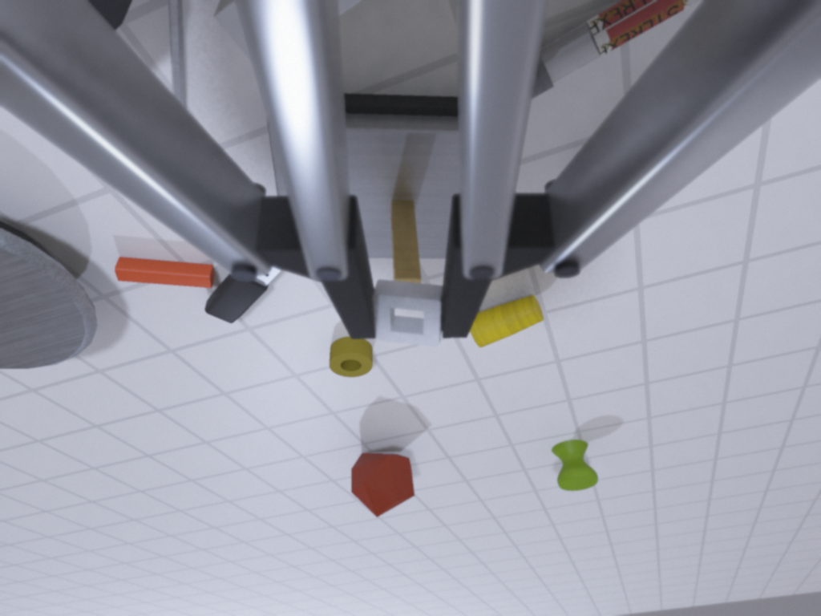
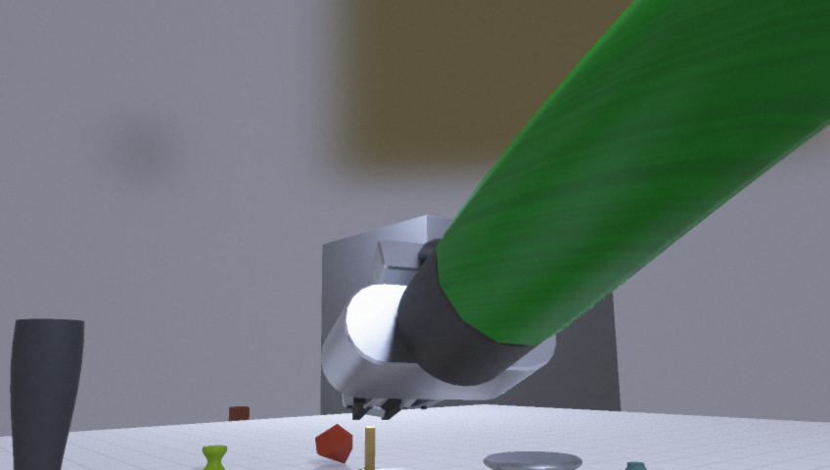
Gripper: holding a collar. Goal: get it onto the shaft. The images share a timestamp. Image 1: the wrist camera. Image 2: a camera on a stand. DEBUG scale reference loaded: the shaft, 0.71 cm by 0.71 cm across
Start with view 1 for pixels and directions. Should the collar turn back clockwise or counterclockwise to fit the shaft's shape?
clockwise

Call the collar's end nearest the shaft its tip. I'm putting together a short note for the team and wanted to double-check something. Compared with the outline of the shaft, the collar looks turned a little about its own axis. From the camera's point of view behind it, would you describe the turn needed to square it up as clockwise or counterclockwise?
Clockwise

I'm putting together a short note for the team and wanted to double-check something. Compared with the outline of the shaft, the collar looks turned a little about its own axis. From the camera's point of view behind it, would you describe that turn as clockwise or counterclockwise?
Counterclockwise

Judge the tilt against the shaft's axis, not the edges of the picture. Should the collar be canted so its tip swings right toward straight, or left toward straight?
Left

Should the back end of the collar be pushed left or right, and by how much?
Right, 11.9°

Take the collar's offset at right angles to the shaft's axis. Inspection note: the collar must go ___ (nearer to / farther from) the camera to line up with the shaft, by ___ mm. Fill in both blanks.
Farther from, 3.4 mm

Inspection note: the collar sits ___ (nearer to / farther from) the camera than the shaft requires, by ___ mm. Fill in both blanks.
Nearer to, 3.4 mm
